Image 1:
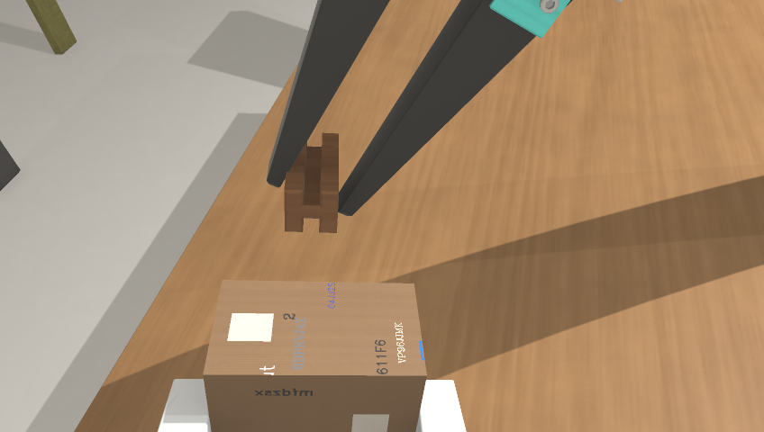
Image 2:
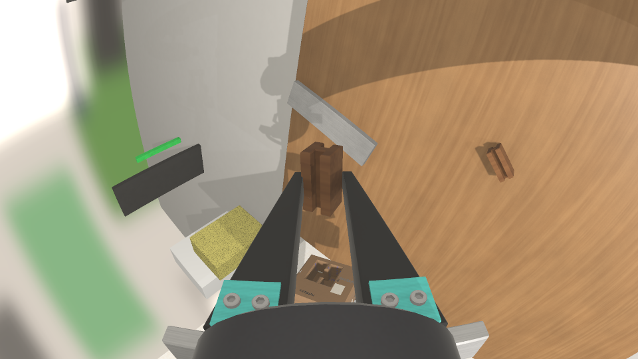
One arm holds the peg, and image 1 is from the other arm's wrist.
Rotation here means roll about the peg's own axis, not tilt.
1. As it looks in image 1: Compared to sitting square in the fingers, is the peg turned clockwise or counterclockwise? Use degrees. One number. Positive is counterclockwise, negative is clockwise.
25
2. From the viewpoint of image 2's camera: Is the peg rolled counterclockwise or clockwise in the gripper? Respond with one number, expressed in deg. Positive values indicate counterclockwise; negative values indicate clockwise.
-25
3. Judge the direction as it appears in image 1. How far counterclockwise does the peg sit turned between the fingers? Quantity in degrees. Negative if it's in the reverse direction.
25
